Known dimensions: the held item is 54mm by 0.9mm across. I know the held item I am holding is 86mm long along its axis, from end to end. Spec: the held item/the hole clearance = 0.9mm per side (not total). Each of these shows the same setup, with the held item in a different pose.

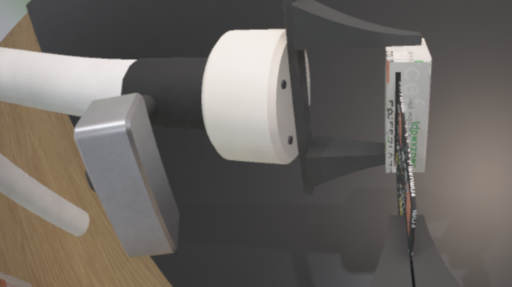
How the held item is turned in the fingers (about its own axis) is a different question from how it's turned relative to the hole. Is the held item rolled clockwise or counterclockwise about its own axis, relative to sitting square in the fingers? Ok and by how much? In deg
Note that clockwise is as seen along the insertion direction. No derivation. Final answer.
0.0 deg

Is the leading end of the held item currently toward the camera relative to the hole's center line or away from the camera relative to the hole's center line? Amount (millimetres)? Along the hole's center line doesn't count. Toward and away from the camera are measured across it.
0.0 mm

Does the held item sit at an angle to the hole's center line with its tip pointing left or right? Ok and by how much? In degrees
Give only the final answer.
0.0 deg
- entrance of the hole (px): (397, 122)
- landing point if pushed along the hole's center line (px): (397, 122)

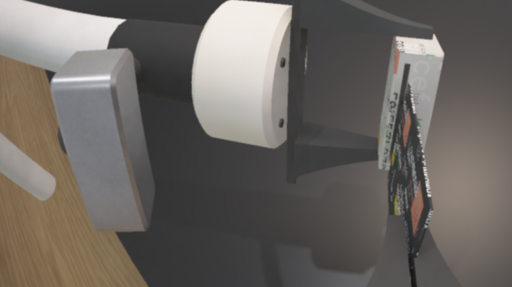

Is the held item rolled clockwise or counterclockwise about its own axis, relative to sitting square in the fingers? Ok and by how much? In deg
clockwise, 9.6 deg

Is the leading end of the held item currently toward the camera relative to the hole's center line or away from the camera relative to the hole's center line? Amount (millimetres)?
away, 7.5 mm

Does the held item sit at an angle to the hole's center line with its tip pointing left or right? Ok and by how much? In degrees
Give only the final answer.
0.0 deg
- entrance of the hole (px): (398, 117)
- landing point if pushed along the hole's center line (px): (398, 131)

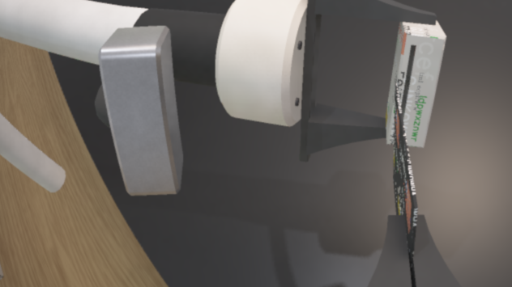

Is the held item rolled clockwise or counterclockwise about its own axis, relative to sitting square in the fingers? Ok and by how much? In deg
0.0 deg

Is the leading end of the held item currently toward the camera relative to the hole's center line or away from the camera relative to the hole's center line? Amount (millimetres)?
away, 9.6 mm

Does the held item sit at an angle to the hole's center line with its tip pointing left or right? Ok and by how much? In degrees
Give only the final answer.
left, 1.4 deg
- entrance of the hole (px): (405, 94)
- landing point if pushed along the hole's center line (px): (393, 112)
